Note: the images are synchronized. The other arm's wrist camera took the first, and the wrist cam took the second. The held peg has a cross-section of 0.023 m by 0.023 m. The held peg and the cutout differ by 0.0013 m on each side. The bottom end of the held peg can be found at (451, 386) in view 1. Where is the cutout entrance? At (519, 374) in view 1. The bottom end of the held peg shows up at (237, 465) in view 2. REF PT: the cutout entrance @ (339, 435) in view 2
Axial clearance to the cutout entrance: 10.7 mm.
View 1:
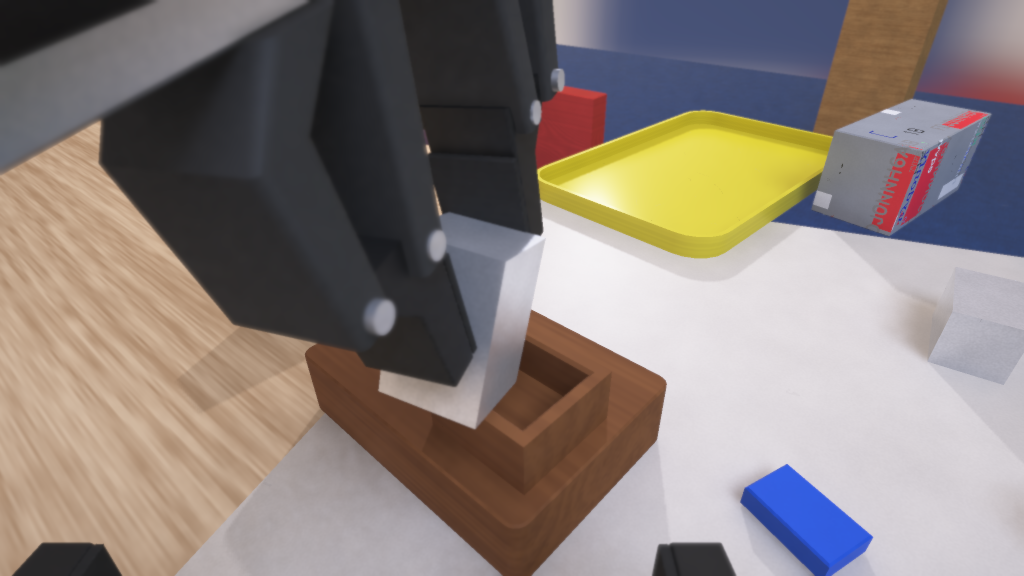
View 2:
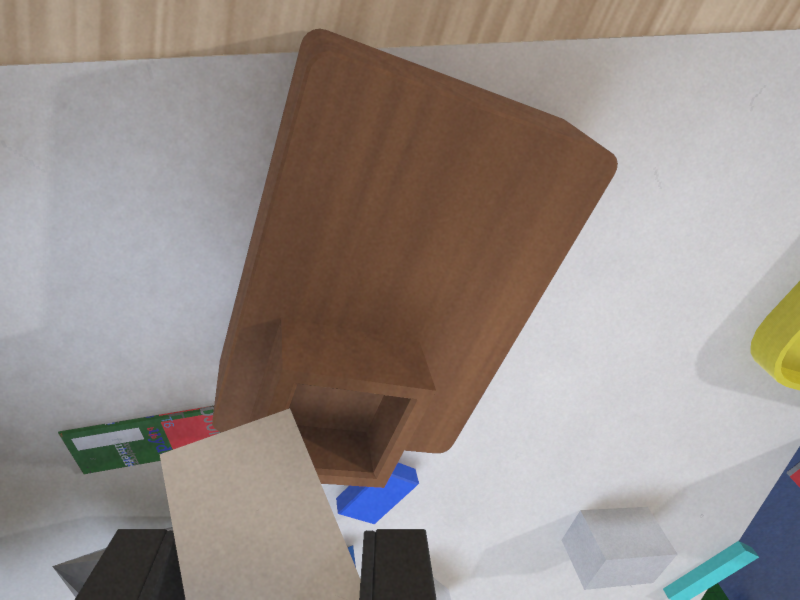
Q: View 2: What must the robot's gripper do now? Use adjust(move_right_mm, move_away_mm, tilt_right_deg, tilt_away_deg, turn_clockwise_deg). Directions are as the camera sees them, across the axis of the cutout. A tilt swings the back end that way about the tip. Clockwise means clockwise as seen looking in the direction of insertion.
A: adjust(20.8, 6.6, -16, -5, 21)
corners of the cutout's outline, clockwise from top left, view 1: (449, 377), (516, 332), (589, 372), (522, 427)
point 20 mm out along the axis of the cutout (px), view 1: (518, 312)
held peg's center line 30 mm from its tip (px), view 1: (471, 261)
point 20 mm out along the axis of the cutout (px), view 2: (349, 516)
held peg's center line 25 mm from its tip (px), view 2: (275, 591)
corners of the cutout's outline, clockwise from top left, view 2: (297, 387), (412, 401), (374, 476), (268, 468)
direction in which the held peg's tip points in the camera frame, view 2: [-0.45, -0.59, 0.67]
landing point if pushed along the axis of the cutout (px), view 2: (240, 423)
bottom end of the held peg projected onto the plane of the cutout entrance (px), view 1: (454, 419)

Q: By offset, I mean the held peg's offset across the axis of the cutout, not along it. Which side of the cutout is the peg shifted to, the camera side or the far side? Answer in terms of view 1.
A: The camera side, 14.1 mm.

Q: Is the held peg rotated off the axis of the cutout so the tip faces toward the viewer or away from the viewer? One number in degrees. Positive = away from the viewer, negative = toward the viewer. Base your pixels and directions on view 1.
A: -11

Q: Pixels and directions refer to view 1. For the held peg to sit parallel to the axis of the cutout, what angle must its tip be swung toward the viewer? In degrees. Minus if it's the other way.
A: -11
